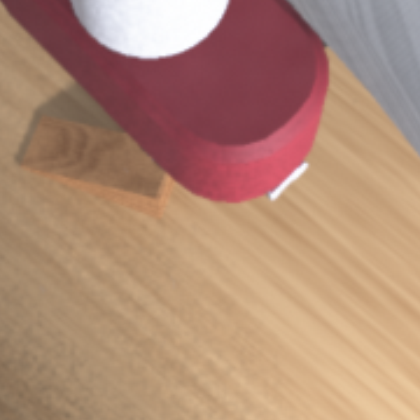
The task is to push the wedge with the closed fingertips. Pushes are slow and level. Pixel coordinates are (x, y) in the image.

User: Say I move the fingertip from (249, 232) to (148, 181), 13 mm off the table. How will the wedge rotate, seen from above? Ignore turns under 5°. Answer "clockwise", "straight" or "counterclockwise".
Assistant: straight

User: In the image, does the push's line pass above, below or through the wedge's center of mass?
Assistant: Through it

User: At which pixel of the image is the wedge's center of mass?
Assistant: (119, 167)

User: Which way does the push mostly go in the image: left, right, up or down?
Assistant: left
